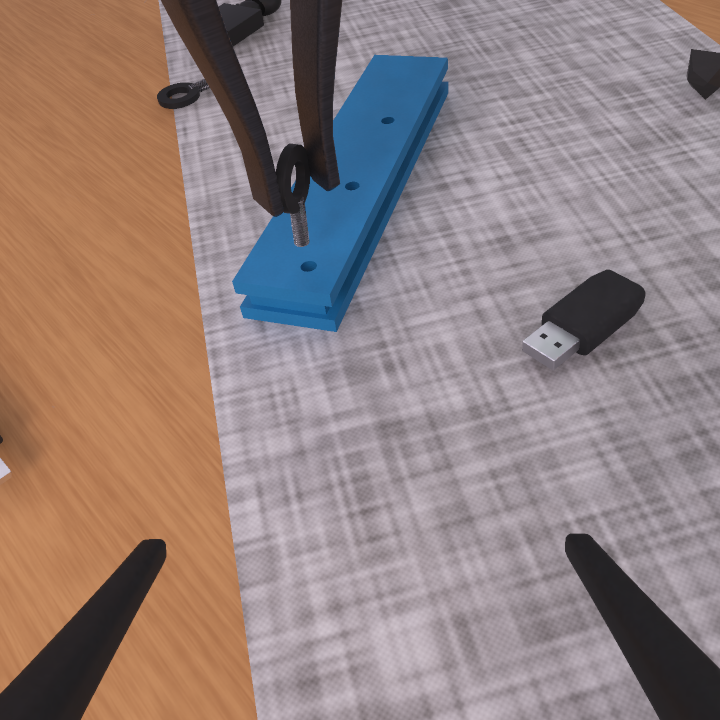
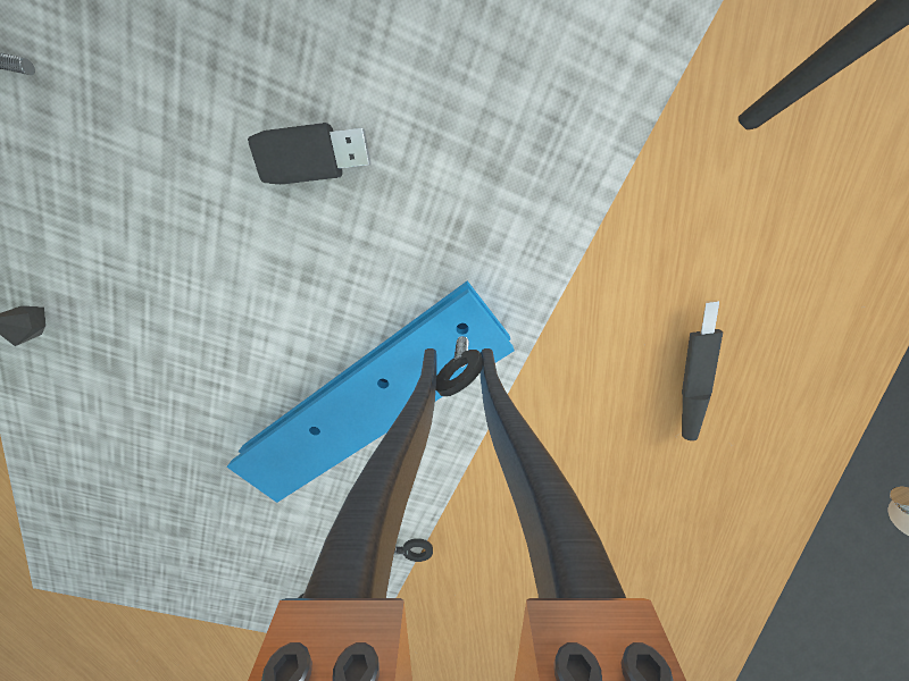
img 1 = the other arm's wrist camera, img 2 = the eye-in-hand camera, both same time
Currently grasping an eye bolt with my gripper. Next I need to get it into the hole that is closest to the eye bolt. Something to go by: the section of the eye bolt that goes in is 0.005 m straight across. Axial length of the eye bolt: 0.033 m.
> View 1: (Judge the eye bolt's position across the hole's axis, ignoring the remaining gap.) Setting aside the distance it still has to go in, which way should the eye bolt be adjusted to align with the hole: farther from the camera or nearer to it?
Nearer

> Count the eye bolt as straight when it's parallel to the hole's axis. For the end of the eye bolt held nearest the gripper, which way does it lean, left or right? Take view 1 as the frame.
right

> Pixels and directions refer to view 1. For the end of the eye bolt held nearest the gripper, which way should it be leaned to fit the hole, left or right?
left

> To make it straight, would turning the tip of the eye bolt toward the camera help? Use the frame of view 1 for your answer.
No

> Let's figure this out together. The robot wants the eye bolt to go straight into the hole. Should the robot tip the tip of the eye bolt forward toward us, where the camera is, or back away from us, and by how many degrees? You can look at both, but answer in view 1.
Back away from us, 4 degrees.

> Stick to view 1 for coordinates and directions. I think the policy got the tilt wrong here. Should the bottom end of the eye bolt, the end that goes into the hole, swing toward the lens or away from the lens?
away
